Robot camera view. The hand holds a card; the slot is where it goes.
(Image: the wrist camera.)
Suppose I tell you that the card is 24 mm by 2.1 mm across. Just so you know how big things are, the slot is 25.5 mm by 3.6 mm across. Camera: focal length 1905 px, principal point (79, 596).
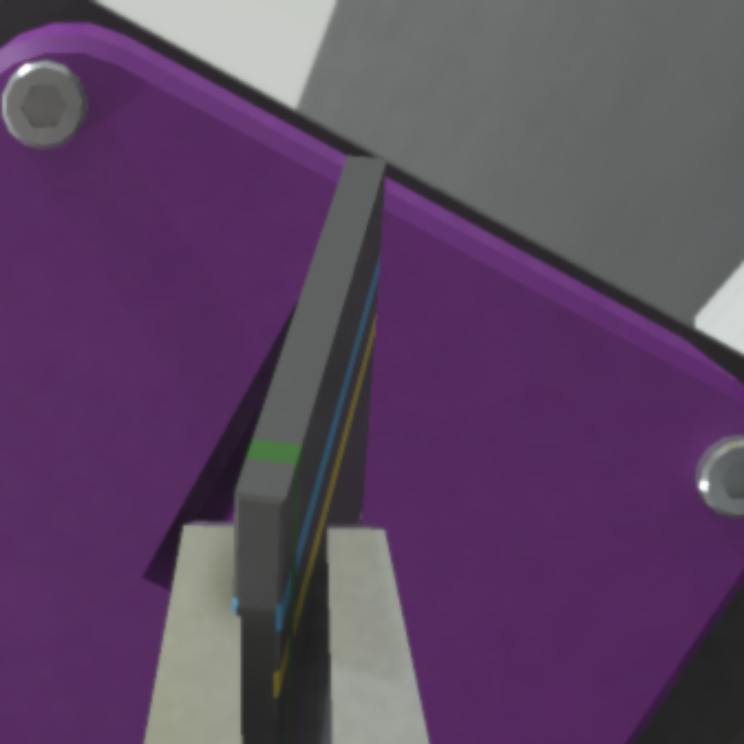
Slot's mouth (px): (249, 436)
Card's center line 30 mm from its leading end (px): (261, 688)
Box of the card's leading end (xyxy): [327, 154, 387, 522]
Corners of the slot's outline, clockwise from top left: (318, 263), (363, 288), (184, 599), (141, 577)
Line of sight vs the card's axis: 32 deg
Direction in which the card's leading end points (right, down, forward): [0.25, -0.61, 0.75]
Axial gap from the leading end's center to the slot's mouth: 21.9 mm
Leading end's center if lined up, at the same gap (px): (269, 532)
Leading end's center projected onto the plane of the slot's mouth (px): (320, 281)

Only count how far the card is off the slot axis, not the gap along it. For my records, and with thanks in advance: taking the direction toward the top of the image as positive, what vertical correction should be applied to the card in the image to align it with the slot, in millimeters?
-10.9 mm

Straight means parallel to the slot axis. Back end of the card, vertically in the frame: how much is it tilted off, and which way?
19°, down

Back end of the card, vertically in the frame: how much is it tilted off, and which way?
19°, down

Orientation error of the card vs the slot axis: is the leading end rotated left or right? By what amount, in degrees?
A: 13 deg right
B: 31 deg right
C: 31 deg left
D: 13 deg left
A

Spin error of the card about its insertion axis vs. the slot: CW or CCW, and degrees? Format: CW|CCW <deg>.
CCW 27

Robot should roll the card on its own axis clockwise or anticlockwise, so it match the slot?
clockwise
